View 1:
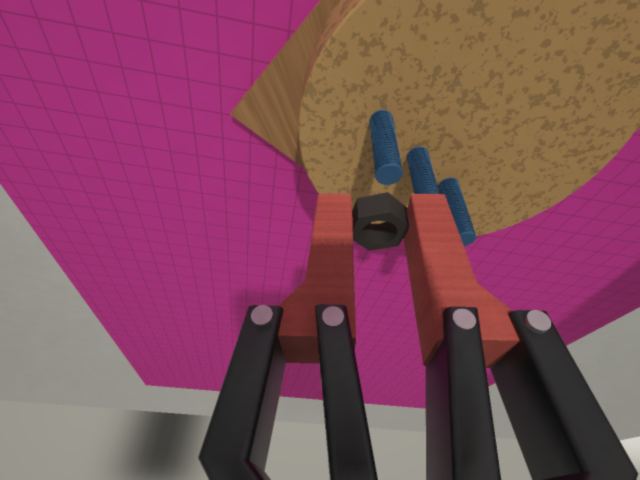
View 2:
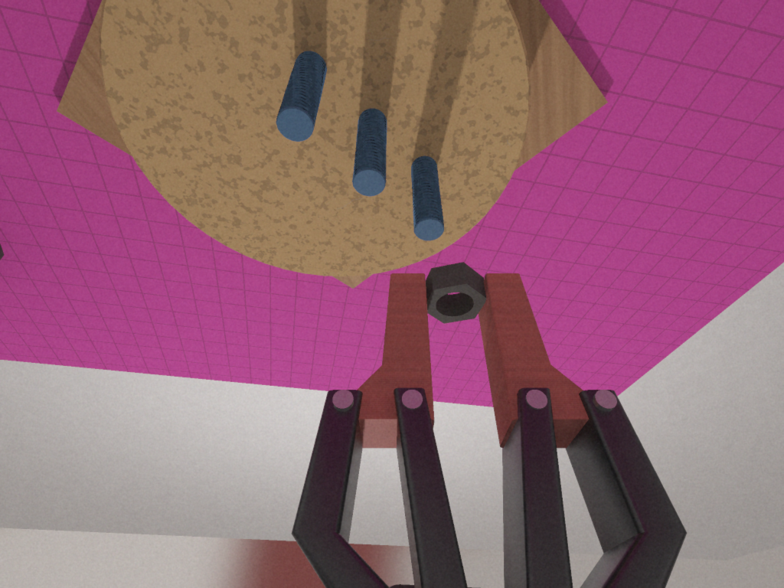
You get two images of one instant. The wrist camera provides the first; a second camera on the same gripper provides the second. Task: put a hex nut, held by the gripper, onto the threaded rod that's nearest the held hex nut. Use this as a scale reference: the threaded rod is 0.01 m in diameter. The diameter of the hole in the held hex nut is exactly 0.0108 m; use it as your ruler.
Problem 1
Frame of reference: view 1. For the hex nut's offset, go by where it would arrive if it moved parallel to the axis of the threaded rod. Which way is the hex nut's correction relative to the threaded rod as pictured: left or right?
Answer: Right
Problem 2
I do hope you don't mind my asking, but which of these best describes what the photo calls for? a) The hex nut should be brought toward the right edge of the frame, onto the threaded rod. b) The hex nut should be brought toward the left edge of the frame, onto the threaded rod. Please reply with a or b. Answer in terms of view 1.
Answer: a
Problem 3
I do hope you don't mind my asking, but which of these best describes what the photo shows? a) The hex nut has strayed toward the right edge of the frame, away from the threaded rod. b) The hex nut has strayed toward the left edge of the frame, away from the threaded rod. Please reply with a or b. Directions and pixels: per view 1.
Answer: b
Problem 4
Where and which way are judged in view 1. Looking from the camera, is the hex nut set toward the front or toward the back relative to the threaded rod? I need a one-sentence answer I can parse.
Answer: It is set toward the front.
